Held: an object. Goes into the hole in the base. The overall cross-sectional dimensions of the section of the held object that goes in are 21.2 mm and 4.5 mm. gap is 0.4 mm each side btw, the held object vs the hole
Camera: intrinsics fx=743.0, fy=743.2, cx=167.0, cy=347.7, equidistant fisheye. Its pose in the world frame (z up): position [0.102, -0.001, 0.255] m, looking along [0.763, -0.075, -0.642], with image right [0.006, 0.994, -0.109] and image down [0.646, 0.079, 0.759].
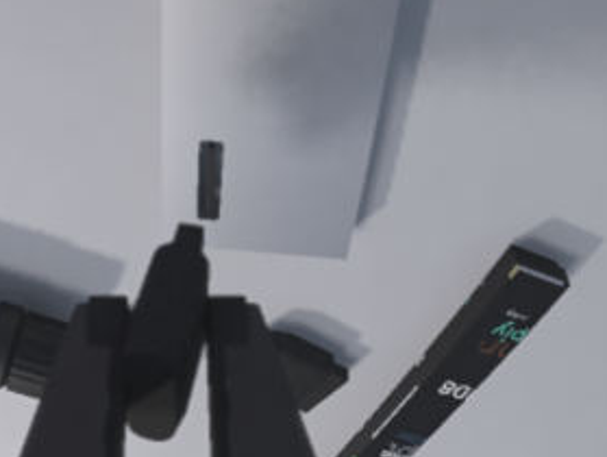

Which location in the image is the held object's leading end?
(190, 270)

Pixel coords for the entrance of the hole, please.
(209, 182)

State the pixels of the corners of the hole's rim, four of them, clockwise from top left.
(198, 139), (224, 141), (219, 221), (196, 219)

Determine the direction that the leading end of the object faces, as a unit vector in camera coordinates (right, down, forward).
[0.23, -0.74, 0.64]

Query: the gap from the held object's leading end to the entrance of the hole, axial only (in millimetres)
38.7

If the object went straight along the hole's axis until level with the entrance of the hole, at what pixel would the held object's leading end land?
(206, 145)

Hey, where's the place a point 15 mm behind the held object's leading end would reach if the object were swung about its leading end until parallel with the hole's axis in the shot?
(181, 335)

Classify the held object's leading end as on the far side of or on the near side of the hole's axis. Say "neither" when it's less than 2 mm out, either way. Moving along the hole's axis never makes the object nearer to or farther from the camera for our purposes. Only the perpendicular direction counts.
Near side

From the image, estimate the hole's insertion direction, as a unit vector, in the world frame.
[0.00, 0.00, -1.00]

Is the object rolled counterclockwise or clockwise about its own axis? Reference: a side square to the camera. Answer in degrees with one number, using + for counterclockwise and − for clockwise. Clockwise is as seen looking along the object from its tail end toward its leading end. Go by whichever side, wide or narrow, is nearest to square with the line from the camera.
11

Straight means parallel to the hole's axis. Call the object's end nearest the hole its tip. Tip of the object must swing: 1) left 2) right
1

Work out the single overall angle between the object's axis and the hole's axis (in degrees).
7
